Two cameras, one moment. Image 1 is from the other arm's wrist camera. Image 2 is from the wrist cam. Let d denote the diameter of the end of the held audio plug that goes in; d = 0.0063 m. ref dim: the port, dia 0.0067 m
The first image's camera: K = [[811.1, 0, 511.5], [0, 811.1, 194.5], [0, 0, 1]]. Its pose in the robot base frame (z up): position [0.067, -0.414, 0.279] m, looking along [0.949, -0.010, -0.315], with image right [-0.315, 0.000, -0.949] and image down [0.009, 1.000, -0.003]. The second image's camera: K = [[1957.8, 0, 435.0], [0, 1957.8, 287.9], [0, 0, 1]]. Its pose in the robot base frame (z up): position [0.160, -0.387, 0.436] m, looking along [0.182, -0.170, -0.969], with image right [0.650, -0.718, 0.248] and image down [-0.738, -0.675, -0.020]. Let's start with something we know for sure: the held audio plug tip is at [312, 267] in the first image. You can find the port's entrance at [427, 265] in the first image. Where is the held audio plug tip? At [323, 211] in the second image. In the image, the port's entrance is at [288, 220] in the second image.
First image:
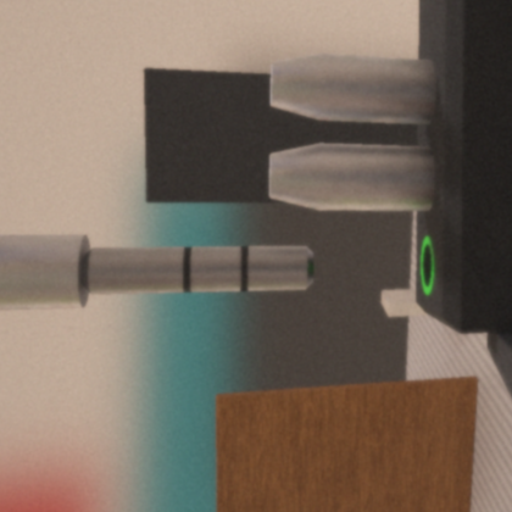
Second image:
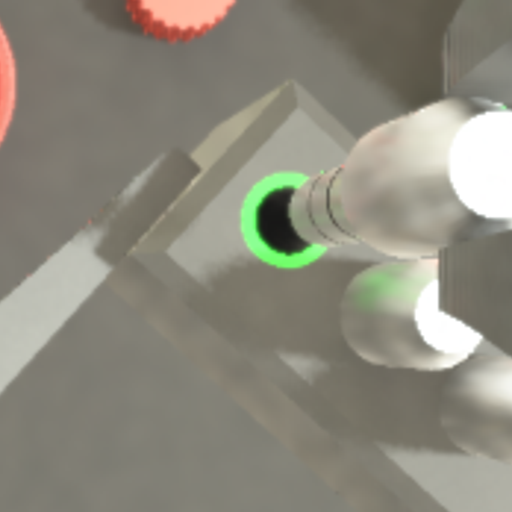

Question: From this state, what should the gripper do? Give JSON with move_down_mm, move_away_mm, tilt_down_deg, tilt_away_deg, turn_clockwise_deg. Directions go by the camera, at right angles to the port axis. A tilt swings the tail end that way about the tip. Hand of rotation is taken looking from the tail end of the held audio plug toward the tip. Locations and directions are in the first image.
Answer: {"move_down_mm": -0.1, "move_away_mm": 0.1, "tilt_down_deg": 0, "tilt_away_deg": 0, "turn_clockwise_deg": 0}
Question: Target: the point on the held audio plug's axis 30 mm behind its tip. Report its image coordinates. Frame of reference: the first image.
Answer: [84, 271]
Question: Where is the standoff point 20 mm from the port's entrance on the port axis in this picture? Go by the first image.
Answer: [292, 267]
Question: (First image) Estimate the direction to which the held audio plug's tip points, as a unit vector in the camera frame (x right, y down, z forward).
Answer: [0.95, 0.01, 0.31]
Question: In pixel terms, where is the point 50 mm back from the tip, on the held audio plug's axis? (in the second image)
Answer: [485, 168]
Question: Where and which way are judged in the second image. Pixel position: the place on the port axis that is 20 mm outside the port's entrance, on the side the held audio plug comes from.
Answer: [331, 209]
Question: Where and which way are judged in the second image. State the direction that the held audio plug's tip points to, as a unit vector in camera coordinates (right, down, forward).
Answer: [-0.26, 0.01, 0.97]
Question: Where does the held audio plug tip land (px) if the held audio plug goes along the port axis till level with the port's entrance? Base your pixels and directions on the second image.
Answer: [287, 220]
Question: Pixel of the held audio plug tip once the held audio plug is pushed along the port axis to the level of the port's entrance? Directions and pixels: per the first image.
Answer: [427, 266]
